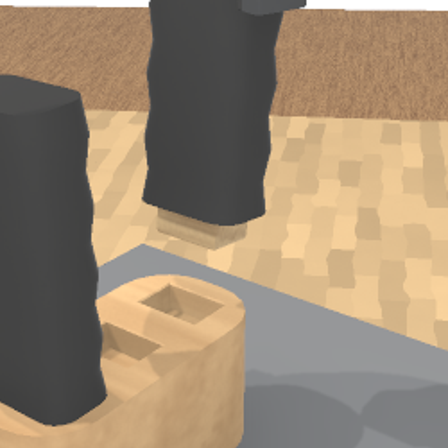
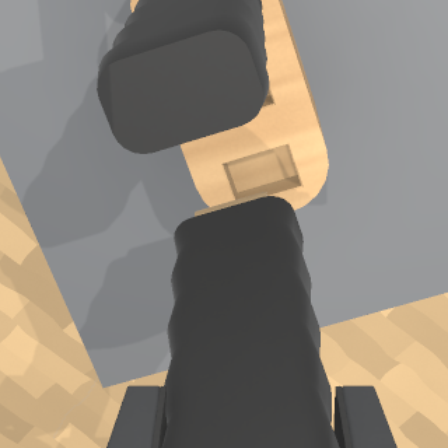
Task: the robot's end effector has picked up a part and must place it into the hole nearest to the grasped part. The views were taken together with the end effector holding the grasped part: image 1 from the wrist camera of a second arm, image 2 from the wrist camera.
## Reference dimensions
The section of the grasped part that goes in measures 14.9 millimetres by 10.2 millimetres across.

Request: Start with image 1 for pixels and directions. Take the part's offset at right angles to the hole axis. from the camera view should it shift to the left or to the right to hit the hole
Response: to the left
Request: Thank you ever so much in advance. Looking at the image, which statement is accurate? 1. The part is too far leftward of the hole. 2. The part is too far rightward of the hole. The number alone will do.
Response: 2
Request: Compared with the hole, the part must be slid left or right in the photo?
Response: Left
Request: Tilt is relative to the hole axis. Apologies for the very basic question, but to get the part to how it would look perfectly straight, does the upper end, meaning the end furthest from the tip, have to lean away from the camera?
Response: No
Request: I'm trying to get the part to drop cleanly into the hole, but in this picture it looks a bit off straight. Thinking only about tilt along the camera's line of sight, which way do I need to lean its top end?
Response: Toward the camera
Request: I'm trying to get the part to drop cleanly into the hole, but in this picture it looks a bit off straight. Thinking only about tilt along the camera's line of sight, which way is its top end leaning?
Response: Away from the camera
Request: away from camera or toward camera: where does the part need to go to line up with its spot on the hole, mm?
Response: away from camera, 4 mm
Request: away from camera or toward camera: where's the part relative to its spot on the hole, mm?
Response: toward camera, 4 mm
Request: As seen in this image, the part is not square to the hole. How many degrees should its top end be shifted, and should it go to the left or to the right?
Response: 4 degrees, to the left
